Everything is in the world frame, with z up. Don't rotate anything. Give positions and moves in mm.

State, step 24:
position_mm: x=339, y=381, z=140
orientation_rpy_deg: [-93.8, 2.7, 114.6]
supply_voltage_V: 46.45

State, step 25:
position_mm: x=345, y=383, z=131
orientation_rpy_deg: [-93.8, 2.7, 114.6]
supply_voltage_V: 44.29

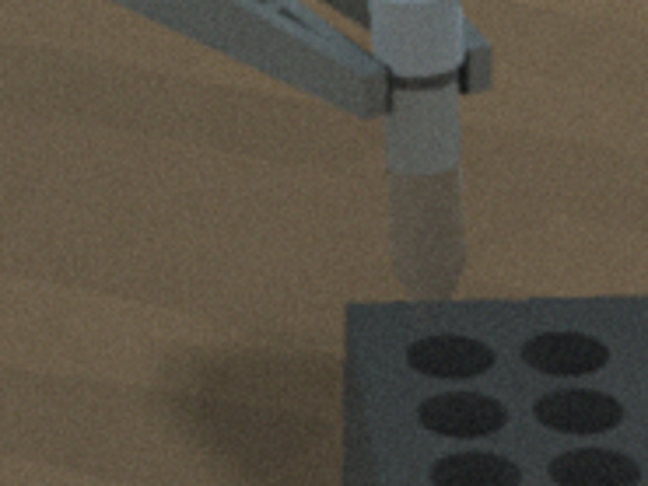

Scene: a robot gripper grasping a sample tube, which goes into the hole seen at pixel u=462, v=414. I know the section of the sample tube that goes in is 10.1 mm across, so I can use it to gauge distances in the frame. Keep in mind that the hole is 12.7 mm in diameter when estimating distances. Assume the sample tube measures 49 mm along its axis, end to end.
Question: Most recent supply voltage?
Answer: 44.29 V
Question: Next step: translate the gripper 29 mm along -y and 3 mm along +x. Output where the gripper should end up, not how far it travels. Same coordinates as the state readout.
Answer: x=348, y=354, z=131
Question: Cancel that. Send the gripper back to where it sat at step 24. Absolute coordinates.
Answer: x=339, y=381, z=140
